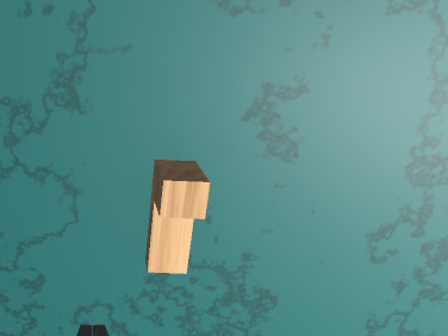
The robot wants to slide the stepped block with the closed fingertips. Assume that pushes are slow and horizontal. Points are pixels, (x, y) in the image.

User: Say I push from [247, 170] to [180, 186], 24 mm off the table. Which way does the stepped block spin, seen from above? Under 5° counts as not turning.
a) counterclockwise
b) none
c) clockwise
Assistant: a
